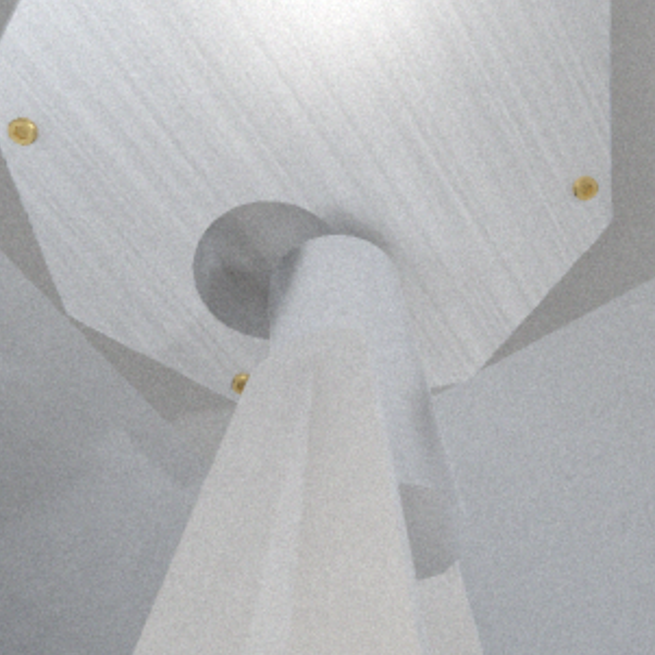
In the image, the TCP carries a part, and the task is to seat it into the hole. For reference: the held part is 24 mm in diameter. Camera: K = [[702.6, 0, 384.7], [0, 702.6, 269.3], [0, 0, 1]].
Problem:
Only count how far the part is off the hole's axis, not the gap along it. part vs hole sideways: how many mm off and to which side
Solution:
12 mm, right

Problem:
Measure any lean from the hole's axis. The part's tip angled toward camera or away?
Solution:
toward

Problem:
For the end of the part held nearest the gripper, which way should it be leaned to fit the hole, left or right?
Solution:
left
